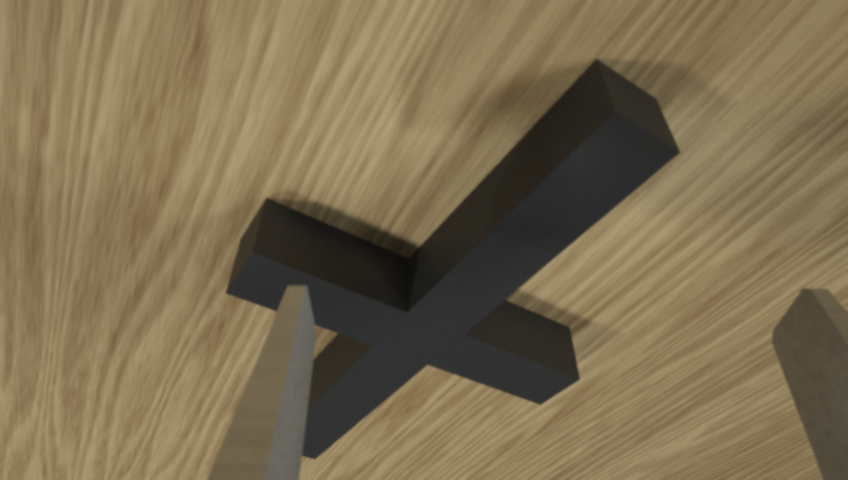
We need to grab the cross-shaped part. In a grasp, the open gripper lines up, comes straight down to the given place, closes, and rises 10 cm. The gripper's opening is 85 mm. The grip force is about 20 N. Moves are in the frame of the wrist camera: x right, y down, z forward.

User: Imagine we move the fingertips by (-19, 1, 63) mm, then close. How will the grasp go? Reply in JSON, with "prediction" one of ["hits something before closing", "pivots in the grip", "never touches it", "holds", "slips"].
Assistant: {"prediction": "hits something before closing"}

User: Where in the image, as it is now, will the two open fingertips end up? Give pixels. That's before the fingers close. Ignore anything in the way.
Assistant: (283, 287) and (587, 288)

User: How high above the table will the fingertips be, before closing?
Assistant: 8 mm
